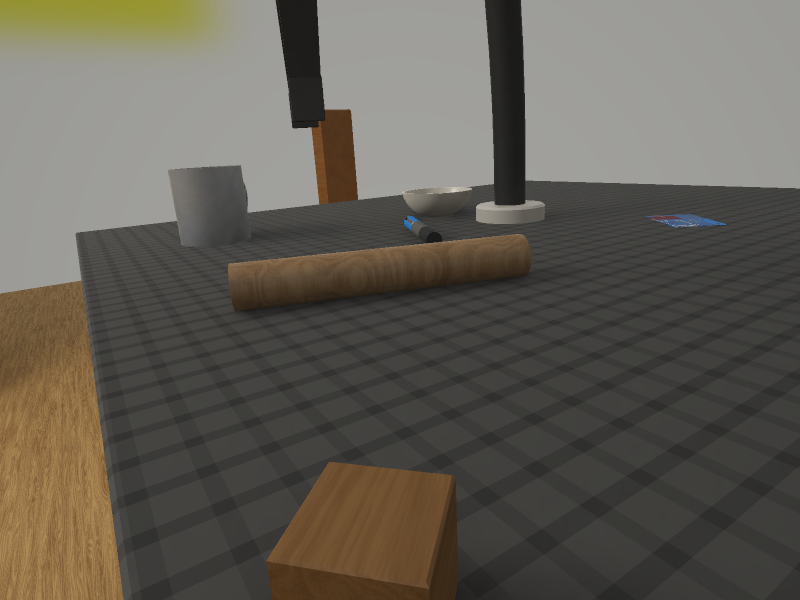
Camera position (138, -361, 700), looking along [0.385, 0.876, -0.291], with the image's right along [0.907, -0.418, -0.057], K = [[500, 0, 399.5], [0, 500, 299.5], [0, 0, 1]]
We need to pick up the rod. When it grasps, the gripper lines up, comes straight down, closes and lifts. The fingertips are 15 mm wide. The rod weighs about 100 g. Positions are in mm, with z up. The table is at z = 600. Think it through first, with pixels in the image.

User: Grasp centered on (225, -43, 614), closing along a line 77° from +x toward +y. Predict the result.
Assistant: Open fingertips: (324, 273) and (331, 298)
Their height above the table: 14 mm
Way in: clear.
The fingers overlap it by 18 mm from their tips.
Width at the pads: 33 mm
Once gripped, the pads press on it about 5° from head-on.
Weight: about 100 g
Center of mass: (385, 270), 43 mm horizontally from the middle of where it's gripped
The pads can hold that.
Answer: It's held firmly, and lifts cleanly.
